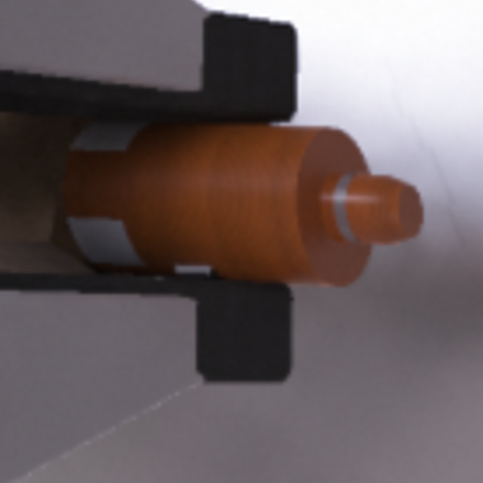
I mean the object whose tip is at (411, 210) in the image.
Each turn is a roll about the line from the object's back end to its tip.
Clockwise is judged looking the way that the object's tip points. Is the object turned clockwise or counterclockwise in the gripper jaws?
counterclockwise
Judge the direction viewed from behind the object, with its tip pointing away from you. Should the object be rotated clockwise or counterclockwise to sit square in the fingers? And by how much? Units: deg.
18 degrees clockwise
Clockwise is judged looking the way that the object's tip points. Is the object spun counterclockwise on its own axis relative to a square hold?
yes
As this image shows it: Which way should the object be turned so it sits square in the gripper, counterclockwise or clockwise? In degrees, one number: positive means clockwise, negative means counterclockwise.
-18
